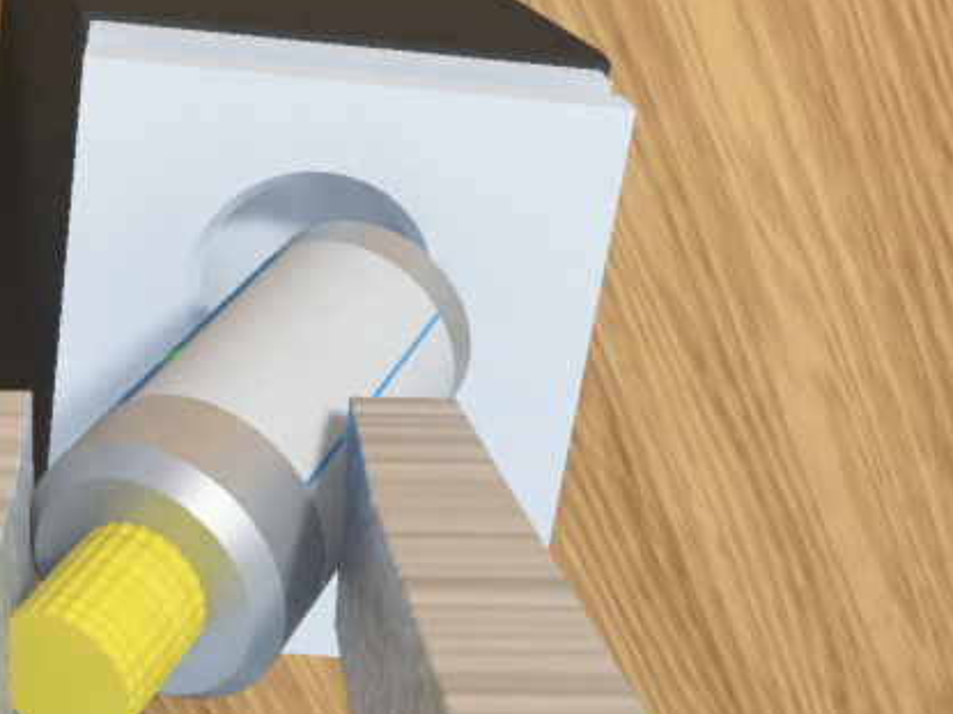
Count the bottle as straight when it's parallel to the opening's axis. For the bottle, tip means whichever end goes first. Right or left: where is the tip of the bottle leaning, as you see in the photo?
right
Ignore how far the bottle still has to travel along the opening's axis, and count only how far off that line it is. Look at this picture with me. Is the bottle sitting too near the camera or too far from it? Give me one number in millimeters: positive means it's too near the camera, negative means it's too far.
+1.2 mm
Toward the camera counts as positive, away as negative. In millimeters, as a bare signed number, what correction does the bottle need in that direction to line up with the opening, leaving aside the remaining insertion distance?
-1.2
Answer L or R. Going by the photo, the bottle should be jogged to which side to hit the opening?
L
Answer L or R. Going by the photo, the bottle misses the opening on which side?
R
